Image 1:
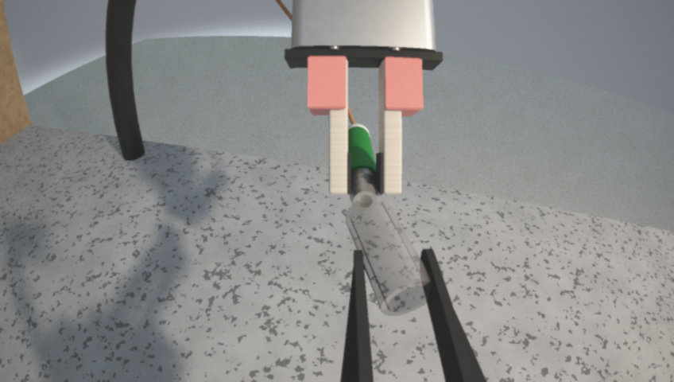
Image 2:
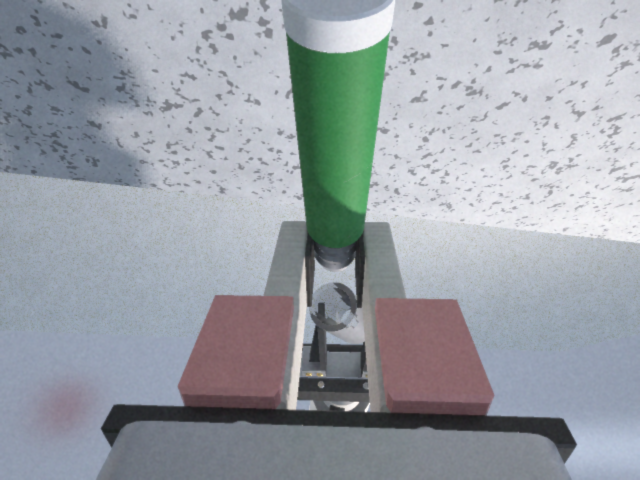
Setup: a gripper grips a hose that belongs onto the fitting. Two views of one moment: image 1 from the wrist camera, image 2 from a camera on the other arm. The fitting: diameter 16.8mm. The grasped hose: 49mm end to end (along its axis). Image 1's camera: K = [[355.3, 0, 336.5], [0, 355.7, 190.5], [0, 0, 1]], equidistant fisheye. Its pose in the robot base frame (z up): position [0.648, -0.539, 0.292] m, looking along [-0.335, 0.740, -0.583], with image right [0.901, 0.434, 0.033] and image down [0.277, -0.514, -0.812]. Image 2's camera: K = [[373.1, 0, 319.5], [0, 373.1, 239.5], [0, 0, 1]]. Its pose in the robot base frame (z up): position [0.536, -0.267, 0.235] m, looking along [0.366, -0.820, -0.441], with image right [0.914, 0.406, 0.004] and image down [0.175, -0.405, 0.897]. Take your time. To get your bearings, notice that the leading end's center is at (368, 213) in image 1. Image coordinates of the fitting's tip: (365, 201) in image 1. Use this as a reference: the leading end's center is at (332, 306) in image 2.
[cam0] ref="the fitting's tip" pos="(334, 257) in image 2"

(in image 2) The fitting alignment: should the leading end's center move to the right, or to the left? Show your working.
Leading end at (332, 306), fitting at (334, 257)
Gap along the axis ≈ 27.1 mm
Pushed straight on, it lands at (332, 280)
Its miss has a component of 2.4 px to the left
Scale that way ≈ 2.51 px/mm
Offset = 2.4 / 2.51 = 1.0 mm
=> Right
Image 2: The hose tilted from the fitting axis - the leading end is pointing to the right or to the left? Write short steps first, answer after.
Leading end at (332, 306)
30 mm back along its center line: (347, 317)
If it were straight, that would be at (332, 327)
The difference has a component of 14.9 px to the right
At about 1.92 px/mm, that's 14.9 / 1.92 = 7.8 mm
Its rear end leans asin(7.8 / 30) = 15° that way, so its leading end points to the left
=> Left
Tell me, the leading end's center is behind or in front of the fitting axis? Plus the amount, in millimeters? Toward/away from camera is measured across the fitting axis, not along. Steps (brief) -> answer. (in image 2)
Image 2: leading end at (332, 306), fitting at (334, 257)
Image 1: leading end at (368, 213), fitting at (365, 201)
Let g be the gap along the axis, d the offset away from image 2's camera, and s the offset to the right in image 2
s ≈ -0.9 mm
In image 2 it looks 22.0 mm out along the axis: 0.49 g - 0.87 d - 0.01 s = 22.0
In image 1 it looks 5.8 mm out along the axis: 0.53 g + 0.84 d + 0.13 s = 5.8
Solving: g = 27.1 mm, d = -10.0 mm
=> In front, 10.0 mm
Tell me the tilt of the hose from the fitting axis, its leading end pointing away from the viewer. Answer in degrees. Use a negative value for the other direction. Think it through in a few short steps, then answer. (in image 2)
Leading end at (332, 306)
30 mm back along its center line: (347, 317)
If it were straight, that would be at (332, 327)
The difference has a component of 9.3 px away from the viewer
At about 1.85 px/mm, that's 9.3 / 1.85 = 5.0 mm
Its rear end leans asin(5.0 / 30) = 10° that way, so its leading end points toward the viewer
=> -10
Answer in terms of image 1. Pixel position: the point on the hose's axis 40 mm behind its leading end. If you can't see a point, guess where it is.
(399, 280)
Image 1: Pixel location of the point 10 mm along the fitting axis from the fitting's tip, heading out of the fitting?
(366, 211)
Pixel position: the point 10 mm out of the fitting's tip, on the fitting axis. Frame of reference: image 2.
(334, 268)
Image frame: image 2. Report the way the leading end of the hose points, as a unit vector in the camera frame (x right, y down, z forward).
[-0.29, -0.36, -0.89]
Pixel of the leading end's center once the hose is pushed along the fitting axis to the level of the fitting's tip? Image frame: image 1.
(364, 185)
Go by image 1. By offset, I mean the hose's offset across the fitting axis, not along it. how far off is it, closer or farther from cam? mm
closer, 10.1 mm
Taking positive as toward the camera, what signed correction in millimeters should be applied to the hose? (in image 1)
-10.1 mm
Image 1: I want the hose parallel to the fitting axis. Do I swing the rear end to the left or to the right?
Left
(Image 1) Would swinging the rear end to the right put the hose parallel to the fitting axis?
No
